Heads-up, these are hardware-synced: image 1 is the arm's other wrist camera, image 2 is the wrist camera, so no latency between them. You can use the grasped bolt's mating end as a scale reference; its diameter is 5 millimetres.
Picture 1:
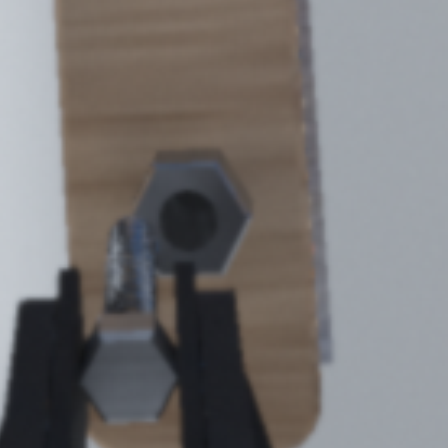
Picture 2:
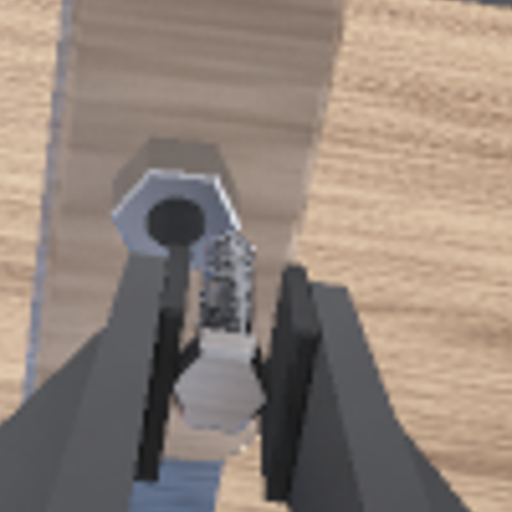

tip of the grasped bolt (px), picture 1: x=132, y=238
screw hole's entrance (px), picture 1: x=188, y=220
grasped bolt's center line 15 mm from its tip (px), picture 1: x=130, y=309
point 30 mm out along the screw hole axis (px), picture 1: x=164, y=315
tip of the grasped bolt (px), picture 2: x=230, y=254
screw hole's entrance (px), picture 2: x=176, y=223
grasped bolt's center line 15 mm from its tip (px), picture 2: x=224, y=325
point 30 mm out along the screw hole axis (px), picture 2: x=176, y=417
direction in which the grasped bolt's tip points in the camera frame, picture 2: [0.03, -0.42, 0.91]
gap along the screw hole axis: 5 mm
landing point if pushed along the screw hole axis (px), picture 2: x=228, y=226
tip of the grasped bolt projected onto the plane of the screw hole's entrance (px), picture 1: x=137, y=225
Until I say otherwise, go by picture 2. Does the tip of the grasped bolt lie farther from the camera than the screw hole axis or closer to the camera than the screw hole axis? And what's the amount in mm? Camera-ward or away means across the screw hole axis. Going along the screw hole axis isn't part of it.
1 mm farther
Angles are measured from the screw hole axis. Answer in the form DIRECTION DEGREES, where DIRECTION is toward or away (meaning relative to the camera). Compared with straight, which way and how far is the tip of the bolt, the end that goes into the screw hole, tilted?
away 10
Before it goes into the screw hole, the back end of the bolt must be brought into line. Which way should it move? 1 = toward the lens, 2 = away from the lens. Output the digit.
2
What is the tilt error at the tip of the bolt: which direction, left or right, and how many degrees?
Right, 3°
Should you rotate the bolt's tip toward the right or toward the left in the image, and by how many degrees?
Toward the left, 3°
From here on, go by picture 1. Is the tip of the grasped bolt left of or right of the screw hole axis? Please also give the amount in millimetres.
5 mm left
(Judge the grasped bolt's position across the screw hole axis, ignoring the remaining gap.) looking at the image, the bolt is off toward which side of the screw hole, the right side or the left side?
the left side
